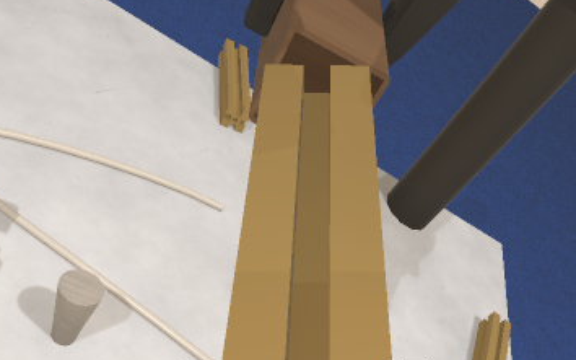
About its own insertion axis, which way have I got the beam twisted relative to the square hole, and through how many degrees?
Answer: Counterclockwise, through 28 degrees.
